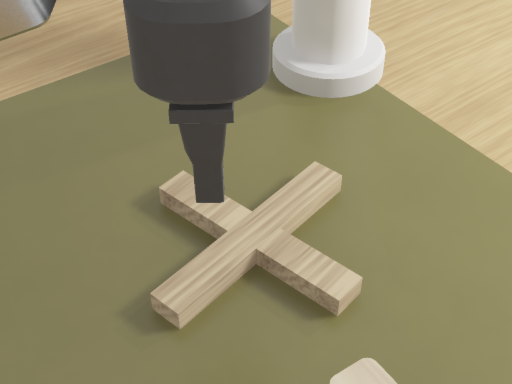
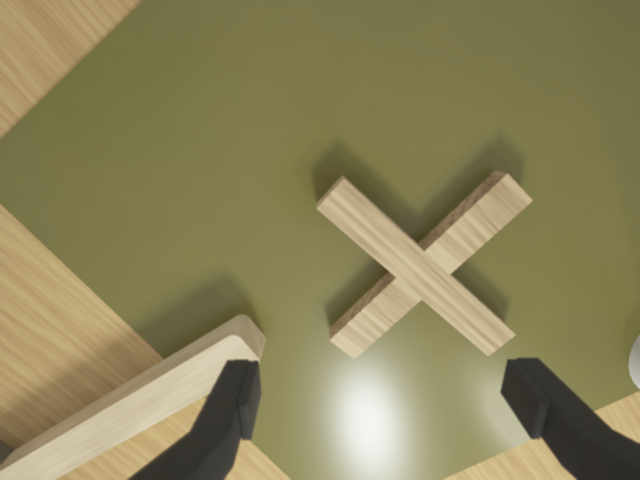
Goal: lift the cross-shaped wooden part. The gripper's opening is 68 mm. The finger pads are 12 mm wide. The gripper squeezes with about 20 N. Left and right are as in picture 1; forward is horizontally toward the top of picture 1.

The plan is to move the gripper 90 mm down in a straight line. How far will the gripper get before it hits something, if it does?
All the way
